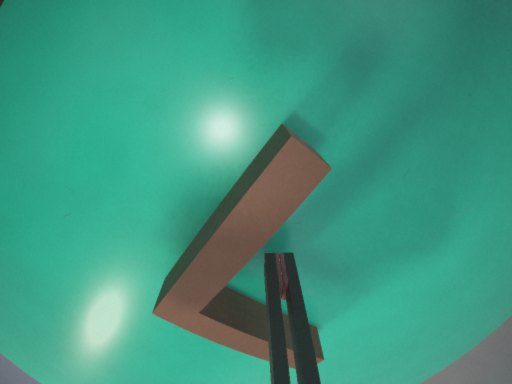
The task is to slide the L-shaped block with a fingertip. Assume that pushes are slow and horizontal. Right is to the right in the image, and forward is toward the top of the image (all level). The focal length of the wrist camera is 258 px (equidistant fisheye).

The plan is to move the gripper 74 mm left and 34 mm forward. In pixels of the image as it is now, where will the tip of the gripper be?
(123, 200)

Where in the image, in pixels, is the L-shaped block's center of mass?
(242, 289)

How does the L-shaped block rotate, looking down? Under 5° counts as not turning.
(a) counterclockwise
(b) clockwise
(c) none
a

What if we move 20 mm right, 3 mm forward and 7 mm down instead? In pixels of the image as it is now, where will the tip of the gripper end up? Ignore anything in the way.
(314, 248)
